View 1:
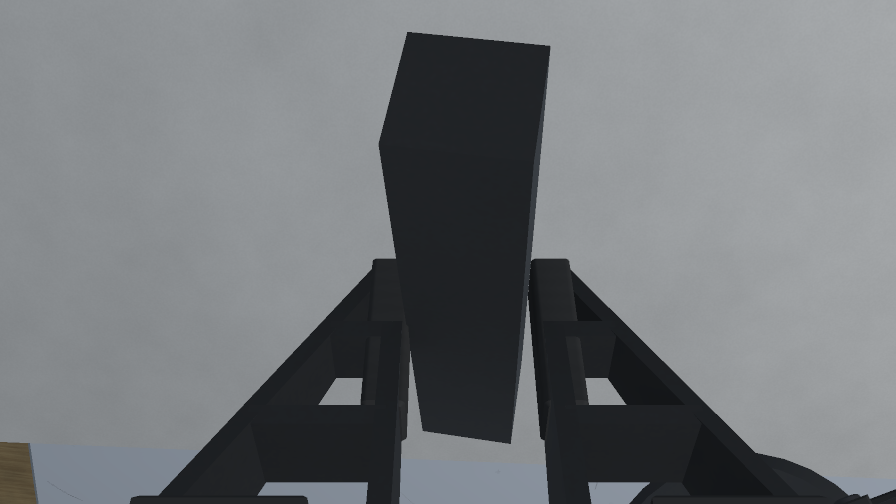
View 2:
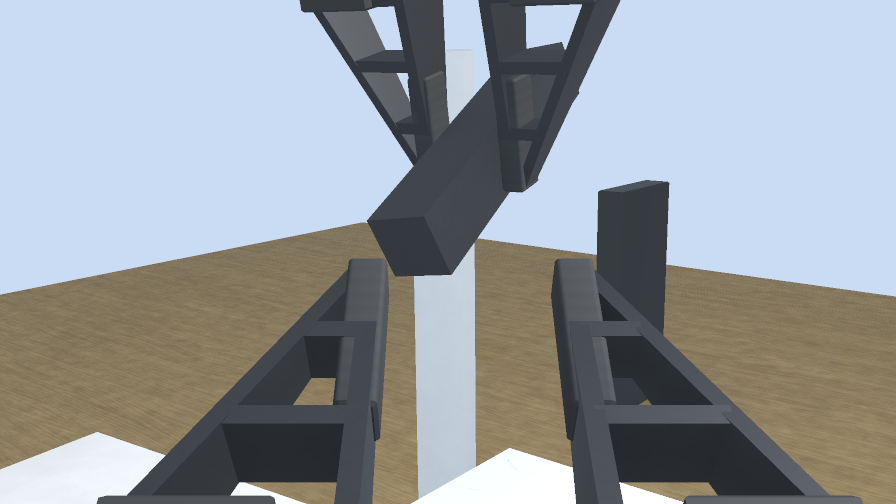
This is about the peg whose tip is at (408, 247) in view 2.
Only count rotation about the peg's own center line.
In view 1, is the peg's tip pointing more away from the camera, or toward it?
away

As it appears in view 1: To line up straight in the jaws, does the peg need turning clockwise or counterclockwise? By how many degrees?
counterclockwise, 9°

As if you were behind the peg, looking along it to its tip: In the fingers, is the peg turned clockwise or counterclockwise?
clockwise

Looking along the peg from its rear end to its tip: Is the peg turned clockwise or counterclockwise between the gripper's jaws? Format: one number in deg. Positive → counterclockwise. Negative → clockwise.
-9

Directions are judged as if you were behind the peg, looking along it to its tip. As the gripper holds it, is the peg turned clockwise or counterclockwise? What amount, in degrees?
clockwise, 9°
